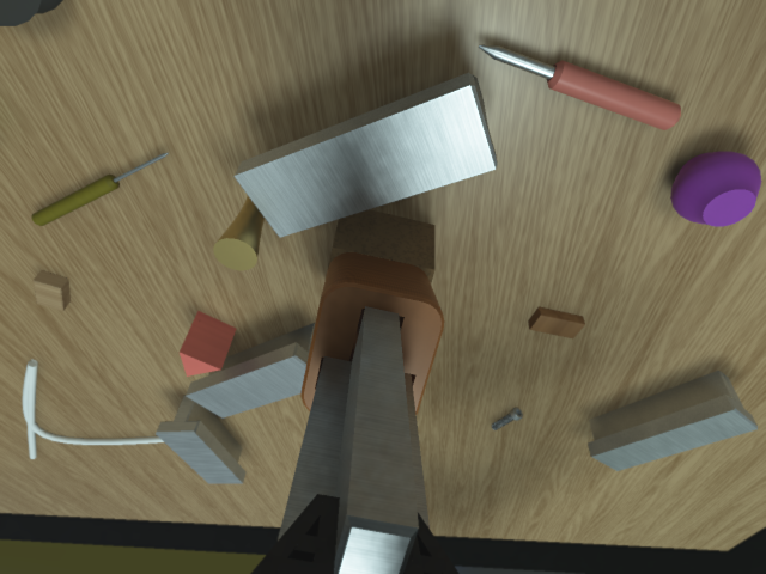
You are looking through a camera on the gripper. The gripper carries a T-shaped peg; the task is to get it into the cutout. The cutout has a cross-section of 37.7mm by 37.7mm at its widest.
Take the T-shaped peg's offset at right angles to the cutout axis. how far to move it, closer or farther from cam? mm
farther, 4.8 mm
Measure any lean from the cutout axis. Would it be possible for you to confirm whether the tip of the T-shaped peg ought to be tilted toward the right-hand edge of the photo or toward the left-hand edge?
It ought to be tilted toward the left-hand edge.
